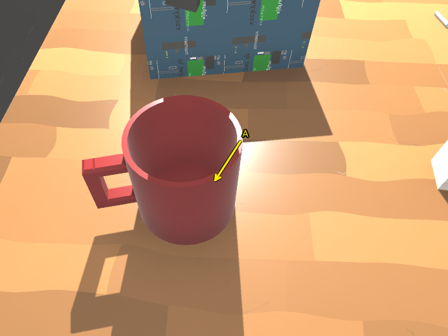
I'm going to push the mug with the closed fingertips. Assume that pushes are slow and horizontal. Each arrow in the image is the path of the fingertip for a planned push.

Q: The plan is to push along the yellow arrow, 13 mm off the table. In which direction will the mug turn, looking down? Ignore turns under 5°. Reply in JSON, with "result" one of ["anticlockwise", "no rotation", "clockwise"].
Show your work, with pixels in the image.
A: The push goes from (240, 141) to (215, 180).
In the image, it goes mostly down.
The center of mass is at (176, 179). Projected to the push's height, it's at (178, 193).
The push's line passes right of the center of mass.
Pushing down, right of the center of mass, turns it clockwise.
Answer: {"result": "clockwise"}
